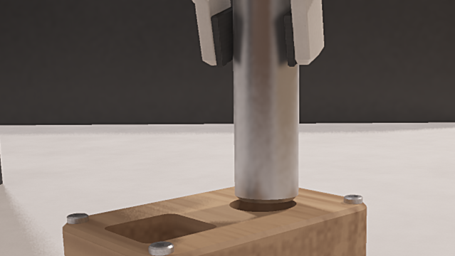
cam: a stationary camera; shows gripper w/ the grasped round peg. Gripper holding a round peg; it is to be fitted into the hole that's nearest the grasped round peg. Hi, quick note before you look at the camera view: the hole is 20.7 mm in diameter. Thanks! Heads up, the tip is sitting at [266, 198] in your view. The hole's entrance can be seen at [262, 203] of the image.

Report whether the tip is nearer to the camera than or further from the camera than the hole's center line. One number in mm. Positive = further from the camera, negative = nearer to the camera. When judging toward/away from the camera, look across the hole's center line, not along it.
-2
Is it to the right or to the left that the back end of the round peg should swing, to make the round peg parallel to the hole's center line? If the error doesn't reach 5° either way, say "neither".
neither
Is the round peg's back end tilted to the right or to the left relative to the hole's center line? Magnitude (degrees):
right, 1°
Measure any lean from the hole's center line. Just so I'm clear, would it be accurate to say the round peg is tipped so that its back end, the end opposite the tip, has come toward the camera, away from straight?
No
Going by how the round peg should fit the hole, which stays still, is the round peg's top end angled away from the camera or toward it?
The top end is angled 3 degrees away from the camera.
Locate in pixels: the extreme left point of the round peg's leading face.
[239, 198]
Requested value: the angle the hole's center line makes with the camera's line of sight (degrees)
77°
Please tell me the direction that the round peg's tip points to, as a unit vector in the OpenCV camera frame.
[0.00, 0.99, 0.16]
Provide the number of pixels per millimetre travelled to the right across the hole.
3.3
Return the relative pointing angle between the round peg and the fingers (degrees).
16°
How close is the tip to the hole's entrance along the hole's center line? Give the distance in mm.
2 mm
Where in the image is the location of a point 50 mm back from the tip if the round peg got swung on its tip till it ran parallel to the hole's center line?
[263, 29]
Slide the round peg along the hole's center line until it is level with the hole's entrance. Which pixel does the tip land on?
[266, 205]
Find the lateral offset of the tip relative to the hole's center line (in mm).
2 mm
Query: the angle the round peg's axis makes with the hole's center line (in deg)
3°
